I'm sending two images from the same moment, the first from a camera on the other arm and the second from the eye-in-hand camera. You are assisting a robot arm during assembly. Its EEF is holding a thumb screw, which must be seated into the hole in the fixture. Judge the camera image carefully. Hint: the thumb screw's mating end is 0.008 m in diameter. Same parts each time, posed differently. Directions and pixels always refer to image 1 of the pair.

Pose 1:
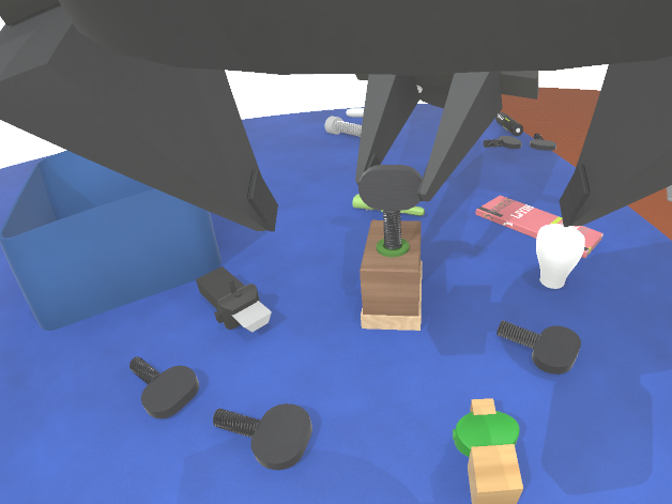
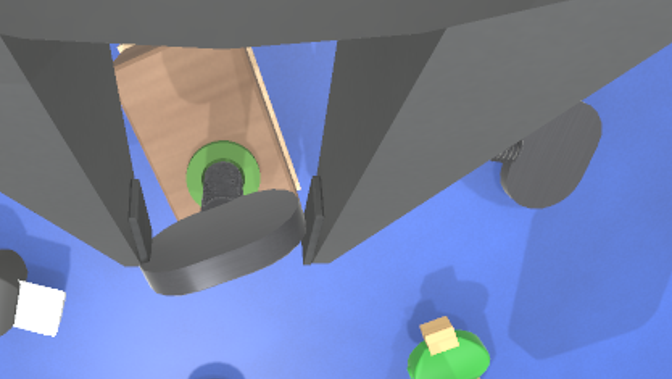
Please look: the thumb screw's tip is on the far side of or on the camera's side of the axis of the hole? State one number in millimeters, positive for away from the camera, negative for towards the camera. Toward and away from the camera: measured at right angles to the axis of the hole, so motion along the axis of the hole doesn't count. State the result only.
0.1
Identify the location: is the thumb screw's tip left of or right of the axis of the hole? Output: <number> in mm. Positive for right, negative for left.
0.0
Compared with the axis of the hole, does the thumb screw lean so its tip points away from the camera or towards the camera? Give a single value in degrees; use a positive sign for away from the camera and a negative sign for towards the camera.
0

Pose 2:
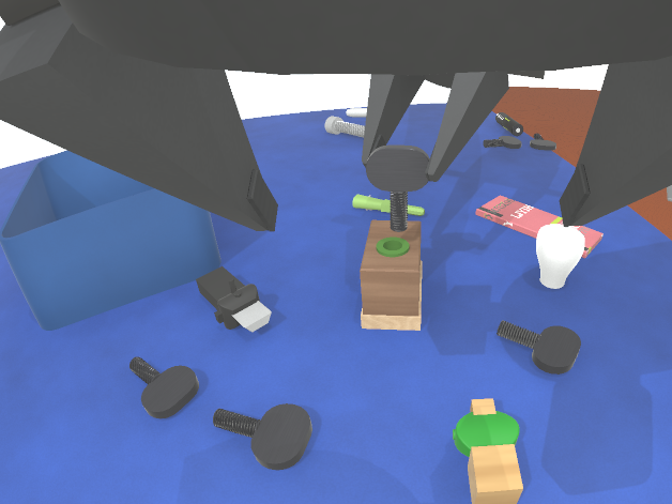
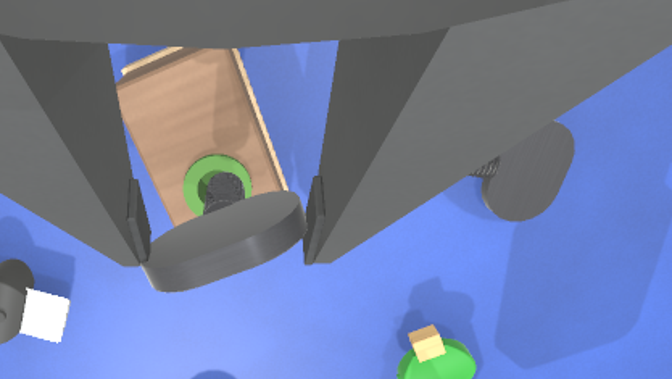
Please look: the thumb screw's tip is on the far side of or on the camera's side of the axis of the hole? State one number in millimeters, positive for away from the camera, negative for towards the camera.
1.6
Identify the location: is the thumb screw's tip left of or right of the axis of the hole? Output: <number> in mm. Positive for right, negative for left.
2.9
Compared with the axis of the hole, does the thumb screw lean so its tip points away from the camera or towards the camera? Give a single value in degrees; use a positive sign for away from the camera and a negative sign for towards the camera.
-2

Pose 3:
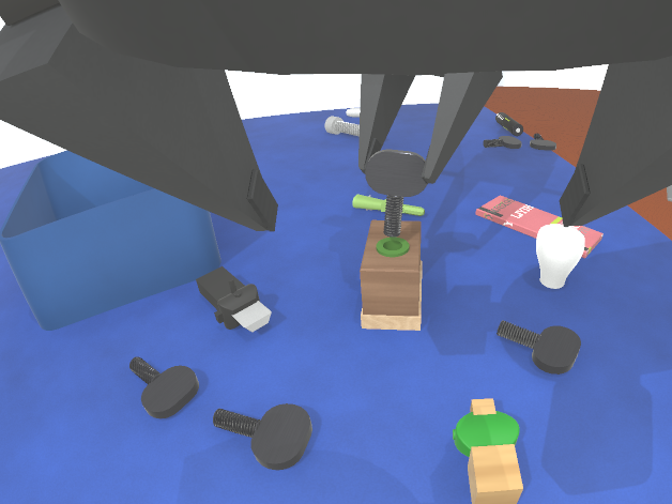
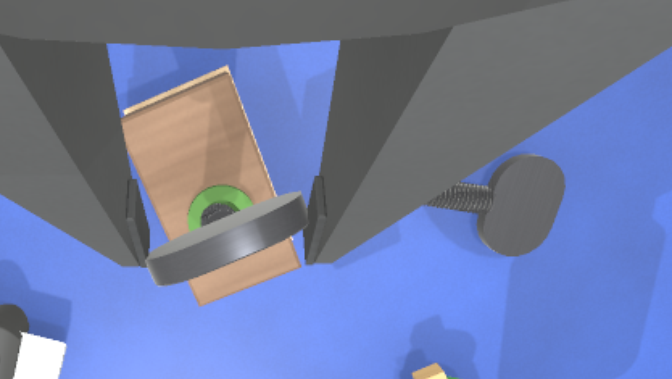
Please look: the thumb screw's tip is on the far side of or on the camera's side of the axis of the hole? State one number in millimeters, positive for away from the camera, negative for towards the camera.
1.4
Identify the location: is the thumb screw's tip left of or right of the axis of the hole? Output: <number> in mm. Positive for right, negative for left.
-0.3
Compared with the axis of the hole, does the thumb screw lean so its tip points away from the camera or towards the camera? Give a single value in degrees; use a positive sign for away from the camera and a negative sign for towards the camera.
-7
